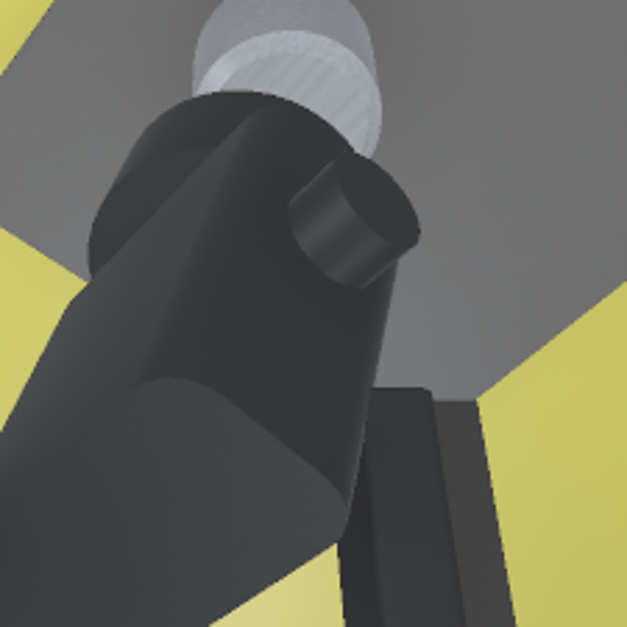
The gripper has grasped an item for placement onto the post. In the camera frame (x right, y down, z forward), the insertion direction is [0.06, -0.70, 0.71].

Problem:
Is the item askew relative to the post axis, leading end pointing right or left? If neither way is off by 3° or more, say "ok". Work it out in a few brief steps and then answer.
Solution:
Leading end at [245, 213]
50 mm back along its center line: [147, 473]
If it were straight, that would be at [245, 491]
The difference has a component of 97.5 px left
At about 10.3 px/mm, that's 97.5 / 10.3 = 9.5 mm
Its back end leans asin(9.5 / 50) = 11° that way, so its leading end points right
Answer: Right
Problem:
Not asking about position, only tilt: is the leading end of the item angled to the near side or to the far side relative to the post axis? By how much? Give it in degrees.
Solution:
2° to the far side
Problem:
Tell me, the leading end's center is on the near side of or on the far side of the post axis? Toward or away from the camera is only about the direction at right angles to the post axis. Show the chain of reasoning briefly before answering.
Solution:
Leading end at [245, 213], post at [285, 131]
Gap along the axis ≈ 14.5 mm
Pushed straight on, it lands at [245, 155]
Its miss has a component of 21.9 px to the far side
Scale that way ≈ 6.89 px/mm
Offset = 21.9 / 6.89 = 3.2 mm
Answer: Far side
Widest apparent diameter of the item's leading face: 260 px
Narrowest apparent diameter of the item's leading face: 228 px
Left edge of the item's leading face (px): [121, 207]
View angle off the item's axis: 32°
